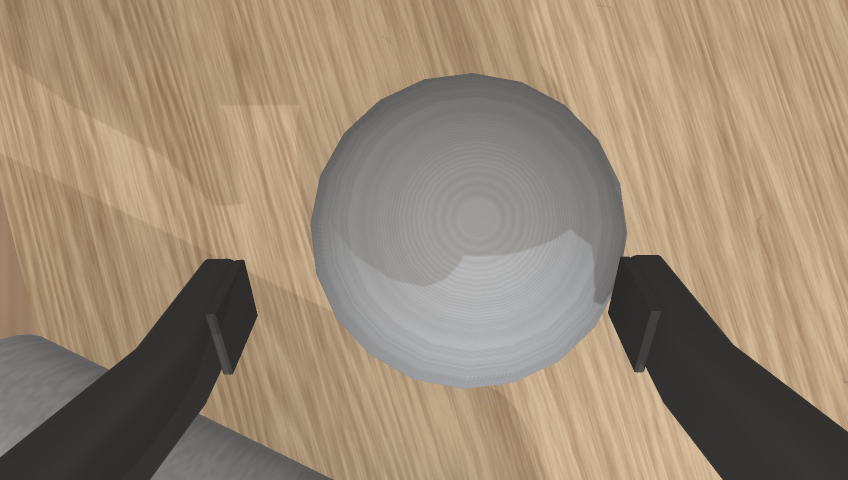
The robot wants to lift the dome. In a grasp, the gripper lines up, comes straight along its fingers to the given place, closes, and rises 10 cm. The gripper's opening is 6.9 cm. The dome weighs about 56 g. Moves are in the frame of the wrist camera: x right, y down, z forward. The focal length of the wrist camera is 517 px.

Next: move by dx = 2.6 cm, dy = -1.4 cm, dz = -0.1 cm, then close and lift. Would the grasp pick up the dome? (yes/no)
no
